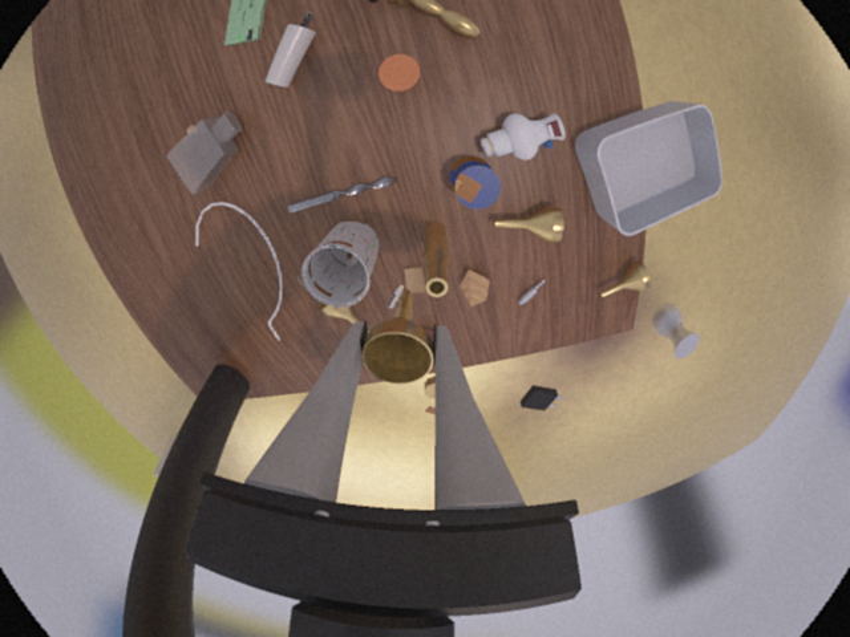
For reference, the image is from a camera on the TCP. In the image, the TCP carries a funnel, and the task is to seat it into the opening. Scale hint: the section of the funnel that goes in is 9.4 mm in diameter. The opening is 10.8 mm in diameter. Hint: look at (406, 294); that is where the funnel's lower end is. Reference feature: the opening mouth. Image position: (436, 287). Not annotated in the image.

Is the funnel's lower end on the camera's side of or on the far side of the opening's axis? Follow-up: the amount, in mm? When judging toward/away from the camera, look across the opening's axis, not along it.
Camera's side, 1 mm

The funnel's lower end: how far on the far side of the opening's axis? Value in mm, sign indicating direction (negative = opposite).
-1

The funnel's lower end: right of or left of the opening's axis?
Left

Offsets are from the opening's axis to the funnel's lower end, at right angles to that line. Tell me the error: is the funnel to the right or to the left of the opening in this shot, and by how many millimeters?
To the left, 20 millimeters
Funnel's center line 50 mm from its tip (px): (399, 344)
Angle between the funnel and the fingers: 3 deg
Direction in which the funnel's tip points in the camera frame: [0.03, -0.59, 0.81]
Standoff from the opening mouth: 11 mm
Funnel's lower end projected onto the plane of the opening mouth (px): (407, 285)
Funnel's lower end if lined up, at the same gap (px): (437, 296)
